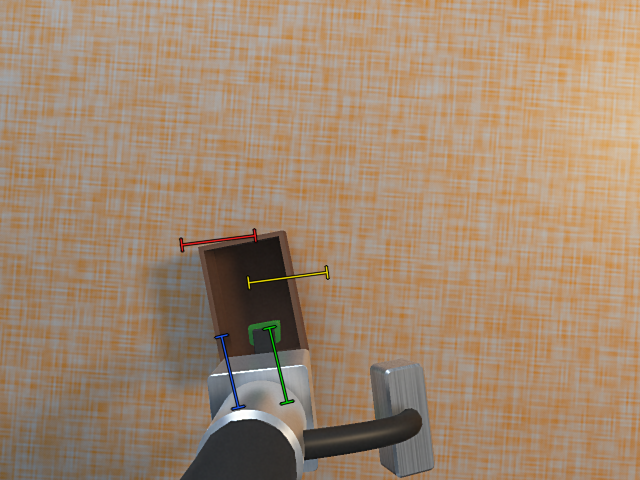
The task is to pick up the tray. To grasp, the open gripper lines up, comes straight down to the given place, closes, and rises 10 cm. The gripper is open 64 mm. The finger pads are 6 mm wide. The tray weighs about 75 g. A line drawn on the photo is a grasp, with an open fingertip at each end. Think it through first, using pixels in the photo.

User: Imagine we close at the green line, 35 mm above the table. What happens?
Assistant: Open fingertips: (269, 327) and (287, 402)
Way in: clear.
The fingers overlap it by 12 mm from their tips.
Width at the pads: 4 mm
Once gripped, the pads press on it head-on.
Weight: about 75 g
Center of mass: (256, 299), 52 mm horizontally from the middle of where it's gripped
The pads can hold that.
Answer: It's held firmly, and lifts cleanly.
